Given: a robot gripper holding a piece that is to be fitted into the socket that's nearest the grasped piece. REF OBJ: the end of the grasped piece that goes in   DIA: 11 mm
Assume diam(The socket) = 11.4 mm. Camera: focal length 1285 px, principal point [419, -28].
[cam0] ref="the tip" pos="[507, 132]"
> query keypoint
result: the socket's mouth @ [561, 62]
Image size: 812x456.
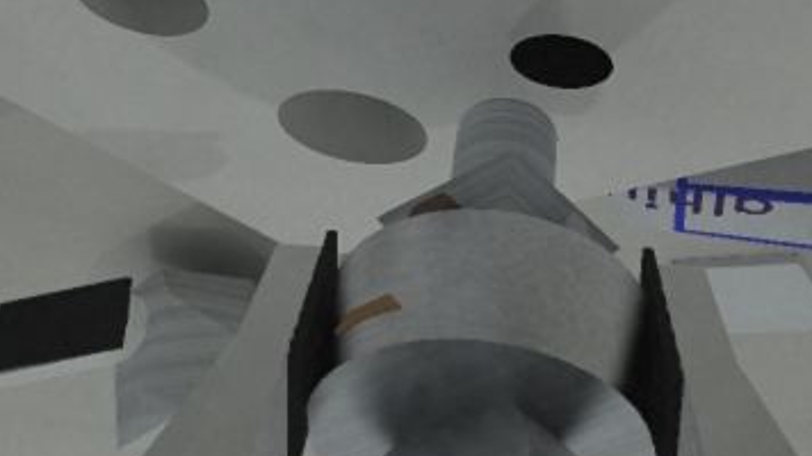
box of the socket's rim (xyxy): [509, 34, 613, 88]
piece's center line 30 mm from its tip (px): [484, 364]
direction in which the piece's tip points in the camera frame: [0.12, -0.62, 0.78]
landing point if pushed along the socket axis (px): [514, 78]
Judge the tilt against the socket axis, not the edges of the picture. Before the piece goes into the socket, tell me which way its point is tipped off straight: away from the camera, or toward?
Away
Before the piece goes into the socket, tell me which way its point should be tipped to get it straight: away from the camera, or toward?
Toward
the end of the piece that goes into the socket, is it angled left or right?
left
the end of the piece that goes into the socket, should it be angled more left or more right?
right
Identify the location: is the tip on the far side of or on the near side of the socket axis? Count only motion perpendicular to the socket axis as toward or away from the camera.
far side
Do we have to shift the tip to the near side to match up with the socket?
yes
